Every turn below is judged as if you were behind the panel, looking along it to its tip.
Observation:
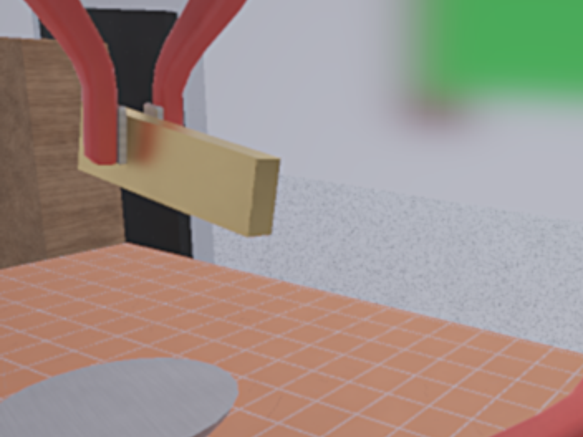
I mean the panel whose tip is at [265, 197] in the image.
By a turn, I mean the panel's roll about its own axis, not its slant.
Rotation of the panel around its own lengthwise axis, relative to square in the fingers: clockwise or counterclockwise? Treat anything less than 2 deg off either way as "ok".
Counterclockwise
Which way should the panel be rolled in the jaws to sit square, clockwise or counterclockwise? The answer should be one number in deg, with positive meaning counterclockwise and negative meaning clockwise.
-4
